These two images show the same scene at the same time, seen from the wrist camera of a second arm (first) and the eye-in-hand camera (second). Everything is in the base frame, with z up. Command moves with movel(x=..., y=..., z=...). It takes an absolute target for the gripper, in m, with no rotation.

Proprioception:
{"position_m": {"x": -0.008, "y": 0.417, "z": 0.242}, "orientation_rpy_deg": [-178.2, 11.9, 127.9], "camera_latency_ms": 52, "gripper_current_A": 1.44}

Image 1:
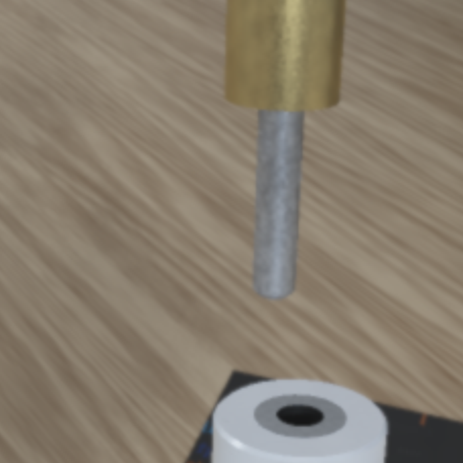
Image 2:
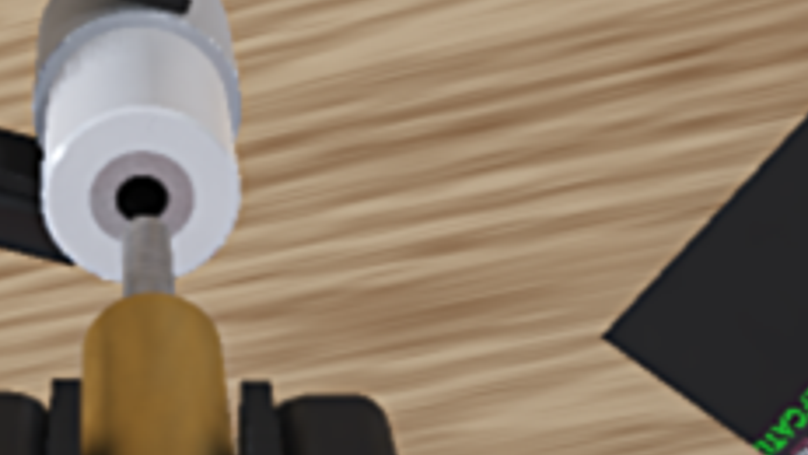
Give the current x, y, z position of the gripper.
{"x": -0.008, "y": 0.417, "z": 0.242}

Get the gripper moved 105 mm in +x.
movel(x=0.097, y=0.417, z=0.242)
